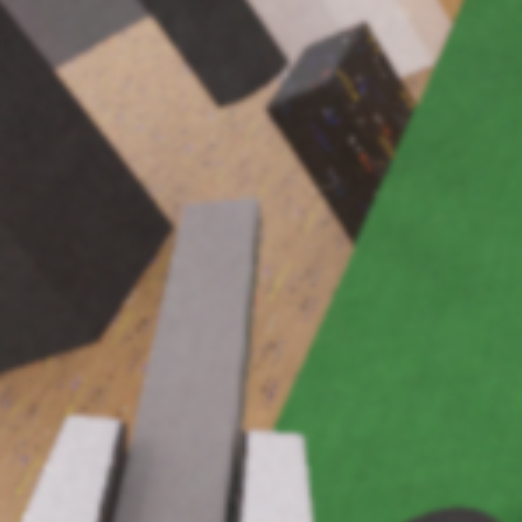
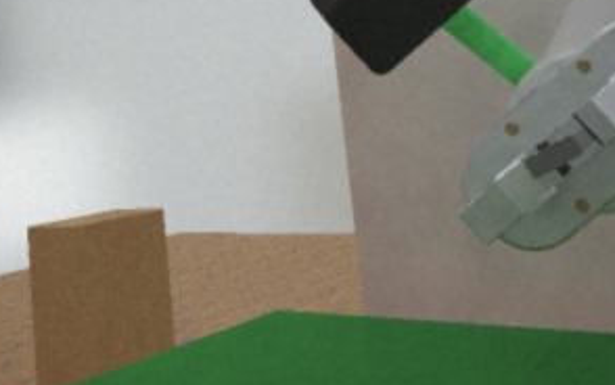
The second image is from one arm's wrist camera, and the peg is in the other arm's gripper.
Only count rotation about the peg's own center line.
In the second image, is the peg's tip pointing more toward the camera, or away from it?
Toward

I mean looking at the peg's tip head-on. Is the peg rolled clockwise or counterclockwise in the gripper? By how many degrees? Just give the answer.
11° clockwise

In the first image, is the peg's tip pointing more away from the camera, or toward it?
Away

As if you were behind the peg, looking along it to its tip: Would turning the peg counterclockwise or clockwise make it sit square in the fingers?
Clockwise
